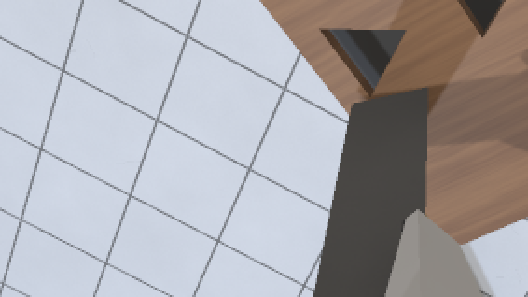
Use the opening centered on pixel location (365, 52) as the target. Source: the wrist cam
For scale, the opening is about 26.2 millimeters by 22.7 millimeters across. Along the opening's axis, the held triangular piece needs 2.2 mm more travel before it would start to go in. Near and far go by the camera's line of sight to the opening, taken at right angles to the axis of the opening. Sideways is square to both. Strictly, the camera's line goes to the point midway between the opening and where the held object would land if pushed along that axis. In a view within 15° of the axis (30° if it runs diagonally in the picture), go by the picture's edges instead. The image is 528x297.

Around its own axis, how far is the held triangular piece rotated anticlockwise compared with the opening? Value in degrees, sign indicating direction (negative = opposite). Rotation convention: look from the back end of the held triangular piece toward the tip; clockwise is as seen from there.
+11

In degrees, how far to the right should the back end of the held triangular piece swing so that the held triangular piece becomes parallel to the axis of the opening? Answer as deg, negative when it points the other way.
-7

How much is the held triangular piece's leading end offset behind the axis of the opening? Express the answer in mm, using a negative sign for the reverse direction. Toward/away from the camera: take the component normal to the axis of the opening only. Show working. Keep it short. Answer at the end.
Tip at (396, 114), opening at (365, 52)
Gap along the axis ≈ 2.2 mm
Pushed straight in, it lands at (397, 111)
Its miss has a component of 40.2 px away from the viewer
Scale that way ≈ 2.84 px/mm
Offset = 40.2 / 2.84 = 14.2 mm
=> +14.2

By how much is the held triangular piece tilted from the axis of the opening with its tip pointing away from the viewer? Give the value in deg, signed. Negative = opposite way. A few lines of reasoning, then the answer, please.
Tip at (396, 114)
50 mm back along its center line: (387, 205)
If it were straight, that would be at (357, 214)
The difference has a component of 17.7 px toward the viewer
At about 3.1 px/mm, that's 17.7 / 3.1 = 5.7 mm
Its back end leans asin(5.7 / 50) = 7° that way, so its tip points away from the viewer
=> +7

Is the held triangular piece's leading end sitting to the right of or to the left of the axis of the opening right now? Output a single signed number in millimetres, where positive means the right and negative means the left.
+15.8

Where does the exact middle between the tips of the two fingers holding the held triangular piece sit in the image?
(389, 262)
